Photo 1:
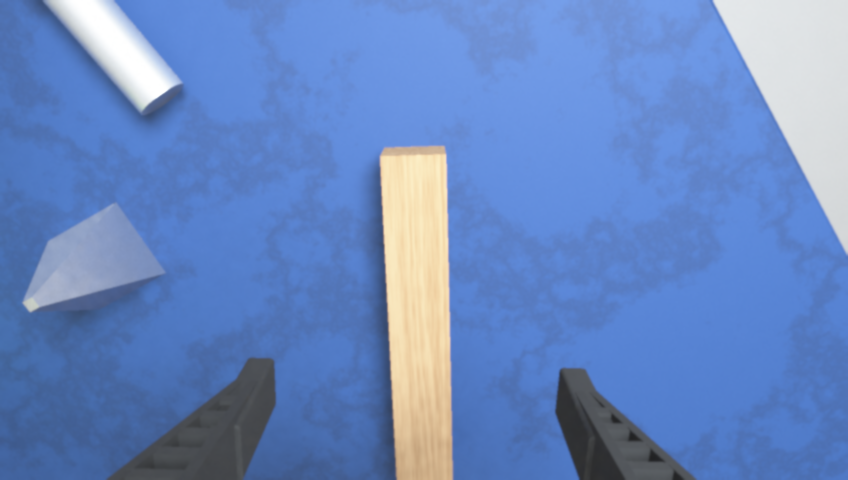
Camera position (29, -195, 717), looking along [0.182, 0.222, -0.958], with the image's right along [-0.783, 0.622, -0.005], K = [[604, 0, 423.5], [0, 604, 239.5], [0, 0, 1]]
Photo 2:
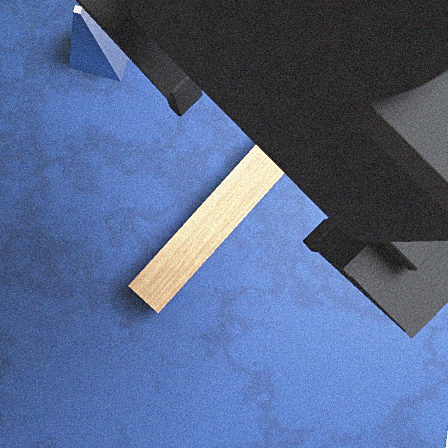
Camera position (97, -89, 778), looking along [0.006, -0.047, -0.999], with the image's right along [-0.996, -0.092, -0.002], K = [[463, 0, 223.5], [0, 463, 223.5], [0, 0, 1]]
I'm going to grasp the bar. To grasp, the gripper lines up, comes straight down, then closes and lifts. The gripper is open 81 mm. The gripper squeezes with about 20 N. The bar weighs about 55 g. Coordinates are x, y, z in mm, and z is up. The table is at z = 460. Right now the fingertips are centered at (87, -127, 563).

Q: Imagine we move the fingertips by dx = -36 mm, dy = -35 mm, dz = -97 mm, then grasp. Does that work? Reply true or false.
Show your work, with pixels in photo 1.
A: Open fingertips: (338, 156) and (531, 163)
Their height above the table: 6 mm
Way in: clear.
The fingers overlap it by 18 mm from their tips.
Width at the pads: 25 mm
Once gripped, the pads press on it head-on.
Weight: about 55 g
Center of mass: (419, 320), 71 mm horizontally from the middle of where it's gripped
The pads can hold that.
Answer: true
